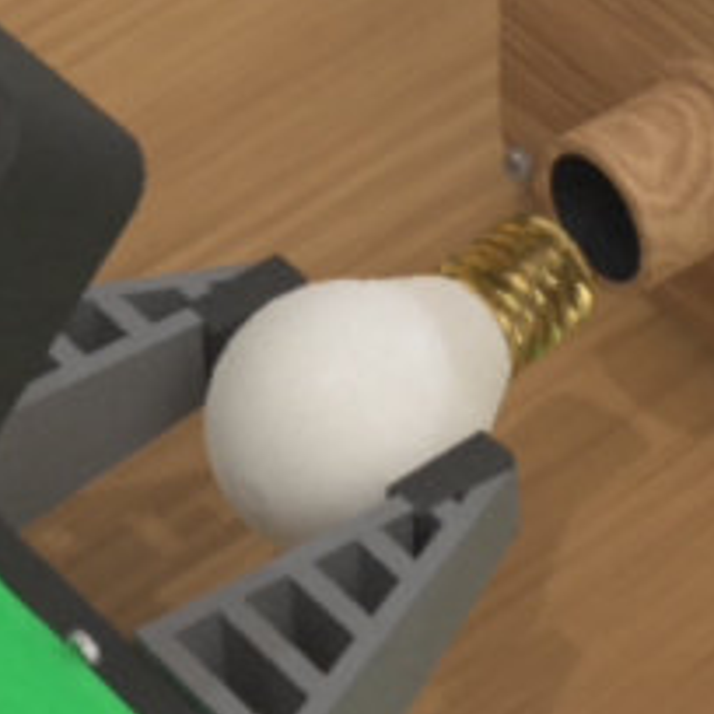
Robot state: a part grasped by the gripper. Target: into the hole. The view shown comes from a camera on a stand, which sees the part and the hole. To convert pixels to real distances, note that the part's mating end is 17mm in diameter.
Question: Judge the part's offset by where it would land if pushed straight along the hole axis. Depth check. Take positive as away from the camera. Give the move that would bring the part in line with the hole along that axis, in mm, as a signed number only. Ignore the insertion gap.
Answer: -2.8

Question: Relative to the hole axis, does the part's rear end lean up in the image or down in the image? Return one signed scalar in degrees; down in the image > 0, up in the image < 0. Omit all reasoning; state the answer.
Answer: 7

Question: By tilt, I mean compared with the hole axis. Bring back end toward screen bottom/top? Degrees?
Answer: Toward screen top, 7°

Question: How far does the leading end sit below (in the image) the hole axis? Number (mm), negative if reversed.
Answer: 2.5

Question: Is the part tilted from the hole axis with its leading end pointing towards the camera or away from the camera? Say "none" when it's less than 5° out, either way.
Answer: Away

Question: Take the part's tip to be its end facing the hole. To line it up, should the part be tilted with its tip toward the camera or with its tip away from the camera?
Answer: Tilt it 8° with its tip toward the camera.

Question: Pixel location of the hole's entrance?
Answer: (595, 218)

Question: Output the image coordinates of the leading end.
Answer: (547, 267)

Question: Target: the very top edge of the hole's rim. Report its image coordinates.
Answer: (560, 154)

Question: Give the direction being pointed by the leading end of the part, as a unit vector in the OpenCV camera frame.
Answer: [0.62, -0.44, 0.65]

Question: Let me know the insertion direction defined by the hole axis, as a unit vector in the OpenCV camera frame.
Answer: [0.75, -0.38, 0.54]

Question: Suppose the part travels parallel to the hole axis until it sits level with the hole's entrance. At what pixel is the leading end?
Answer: (595, 240)

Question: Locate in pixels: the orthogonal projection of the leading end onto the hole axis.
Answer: (546, 244)

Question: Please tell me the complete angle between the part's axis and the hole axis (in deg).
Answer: 11°
